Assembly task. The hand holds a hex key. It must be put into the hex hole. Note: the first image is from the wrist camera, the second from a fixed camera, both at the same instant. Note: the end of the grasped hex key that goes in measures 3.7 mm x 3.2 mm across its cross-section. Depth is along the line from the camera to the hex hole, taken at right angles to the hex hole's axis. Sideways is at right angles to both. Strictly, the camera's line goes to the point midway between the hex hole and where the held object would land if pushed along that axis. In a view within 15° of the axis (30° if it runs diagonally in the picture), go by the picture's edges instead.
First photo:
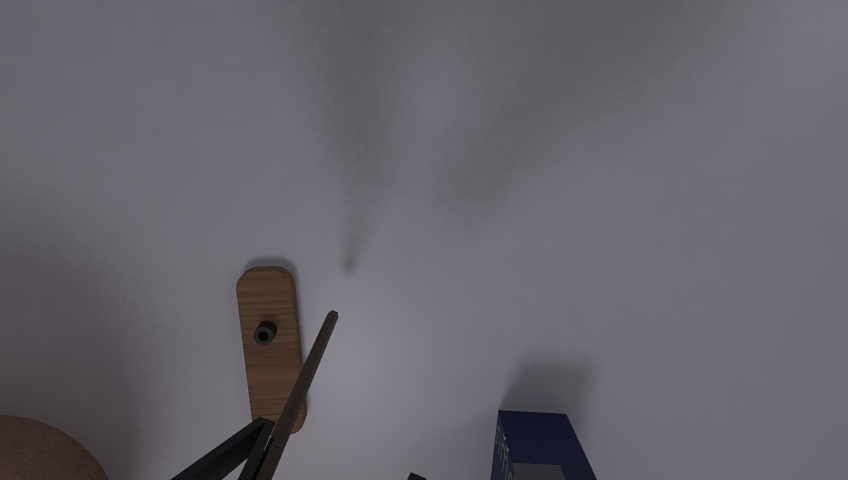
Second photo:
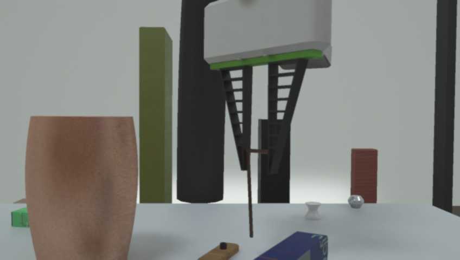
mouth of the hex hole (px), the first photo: (263, 336)
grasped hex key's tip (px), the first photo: (333, 314)
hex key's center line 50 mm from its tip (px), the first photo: (295, 402)
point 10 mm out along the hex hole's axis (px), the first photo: (254, 349)
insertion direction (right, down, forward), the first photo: [-0.01, -0.25, 0.97]
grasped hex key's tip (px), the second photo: (251, 237)
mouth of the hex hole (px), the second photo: (223, 243)
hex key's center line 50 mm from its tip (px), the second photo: (249, 185)
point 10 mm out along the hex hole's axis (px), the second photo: (223, 232)
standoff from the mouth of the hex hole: 6 mm
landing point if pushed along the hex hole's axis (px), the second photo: (251, 243)
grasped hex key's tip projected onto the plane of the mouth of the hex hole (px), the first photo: (336, 307)

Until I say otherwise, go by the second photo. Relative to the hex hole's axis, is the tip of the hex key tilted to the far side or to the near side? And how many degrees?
far side, 1 deg

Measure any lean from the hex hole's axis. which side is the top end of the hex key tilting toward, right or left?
left

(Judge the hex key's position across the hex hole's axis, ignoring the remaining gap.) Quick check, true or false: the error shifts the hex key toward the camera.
True

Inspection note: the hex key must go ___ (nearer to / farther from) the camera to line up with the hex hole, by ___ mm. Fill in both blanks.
Farther from, 1 mm

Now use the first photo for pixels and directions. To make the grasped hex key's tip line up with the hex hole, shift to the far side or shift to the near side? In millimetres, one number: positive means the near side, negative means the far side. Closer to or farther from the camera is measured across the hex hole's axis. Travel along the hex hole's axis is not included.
-21

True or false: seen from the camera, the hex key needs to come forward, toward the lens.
False
